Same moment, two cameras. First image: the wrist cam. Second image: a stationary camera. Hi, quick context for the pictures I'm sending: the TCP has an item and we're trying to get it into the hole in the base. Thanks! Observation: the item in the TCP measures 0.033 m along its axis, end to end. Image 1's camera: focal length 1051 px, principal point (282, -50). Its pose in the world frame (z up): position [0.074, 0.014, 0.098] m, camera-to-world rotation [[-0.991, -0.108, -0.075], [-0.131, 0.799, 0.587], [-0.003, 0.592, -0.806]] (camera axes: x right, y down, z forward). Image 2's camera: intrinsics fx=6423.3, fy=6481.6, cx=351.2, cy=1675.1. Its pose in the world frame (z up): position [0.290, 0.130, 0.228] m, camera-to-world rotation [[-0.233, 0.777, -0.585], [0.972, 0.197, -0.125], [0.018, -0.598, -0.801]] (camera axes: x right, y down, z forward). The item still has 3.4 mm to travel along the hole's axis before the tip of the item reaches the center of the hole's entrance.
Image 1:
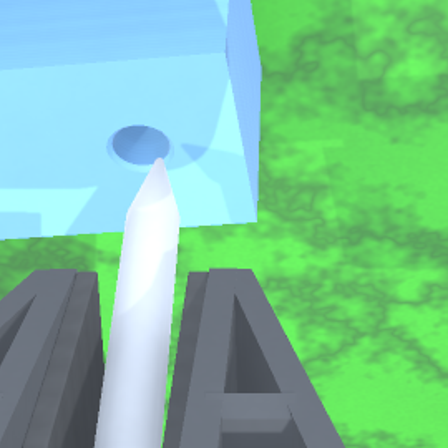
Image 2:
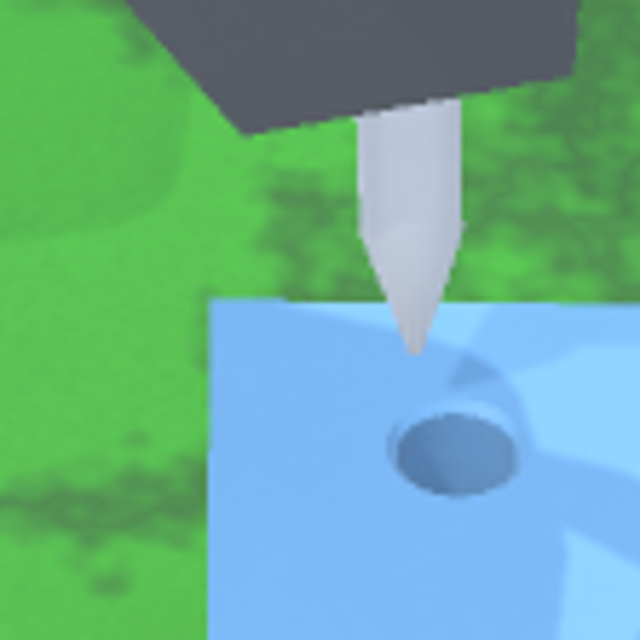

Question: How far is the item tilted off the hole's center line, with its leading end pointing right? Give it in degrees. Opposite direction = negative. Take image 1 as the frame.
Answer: -0.7
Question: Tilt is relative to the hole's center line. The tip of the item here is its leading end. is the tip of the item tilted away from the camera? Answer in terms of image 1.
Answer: yes
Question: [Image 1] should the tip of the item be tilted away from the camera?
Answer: no
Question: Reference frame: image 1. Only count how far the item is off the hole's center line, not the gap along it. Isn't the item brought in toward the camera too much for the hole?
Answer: Yes
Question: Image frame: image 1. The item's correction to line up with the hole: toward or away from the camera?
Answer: Away
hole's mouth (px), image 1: (140, 149)
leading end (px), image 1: (159, 160)
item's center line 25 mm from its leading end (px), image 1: (131, 416)
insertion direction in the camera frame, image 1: [0.00, -0.59, 0.81]
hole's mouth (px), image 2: (457, 447)
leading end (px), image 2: (415, 350)
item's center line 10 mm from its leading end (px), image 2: (409, 170)
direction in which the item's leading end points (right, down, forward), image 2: [0.03, 0.62, 0.78]
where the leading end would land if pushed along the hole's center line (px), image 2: (413, 408)
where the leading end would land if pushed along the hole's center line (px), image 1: (163, 132)
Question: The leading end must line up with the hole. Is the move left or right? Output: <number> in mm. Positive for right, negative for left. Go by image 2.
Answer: 2.0
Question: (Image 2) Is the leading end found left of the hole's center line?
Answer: yes
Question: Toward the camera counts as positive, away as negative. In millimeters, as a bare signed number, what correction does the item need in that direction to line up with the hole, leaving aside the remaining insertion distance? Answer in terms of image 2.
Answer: 2.4
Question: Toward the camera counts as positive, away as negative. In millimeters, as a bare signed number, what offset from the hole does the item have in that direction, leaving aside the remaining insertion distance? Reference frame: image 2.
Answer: -2.4
